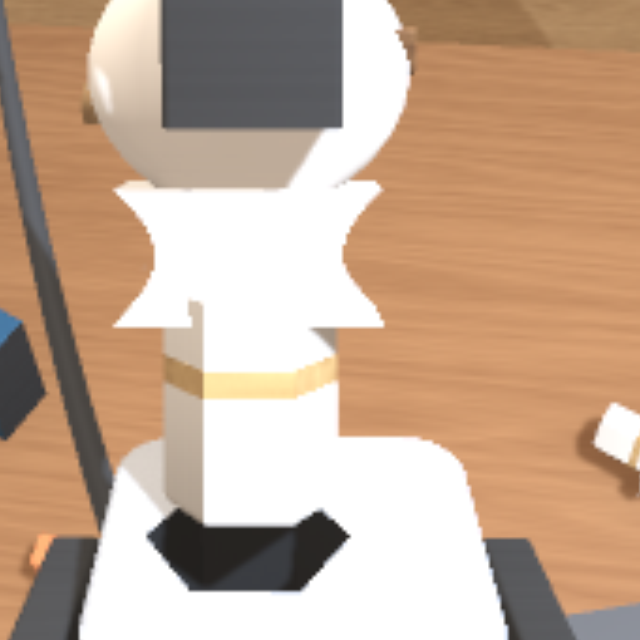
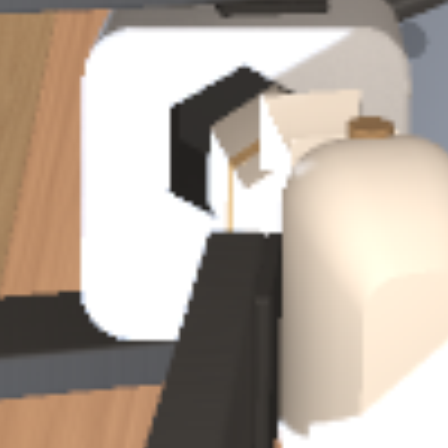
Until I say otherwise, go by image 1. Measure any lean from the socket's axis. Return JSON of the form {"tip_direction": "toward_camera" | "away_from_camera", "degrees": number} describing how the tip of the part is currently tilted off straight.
{"tip_direction": "toward_camera", "degrees": 13}
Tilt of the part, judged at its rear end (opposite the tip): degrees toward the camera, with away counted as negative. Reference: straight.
-13°
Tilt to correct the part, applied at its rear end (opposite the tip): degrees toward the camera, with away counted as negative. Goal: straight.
13°
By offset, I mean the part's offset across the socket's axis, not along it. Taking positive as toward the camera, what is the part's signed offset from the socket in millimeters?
-3.5 mm
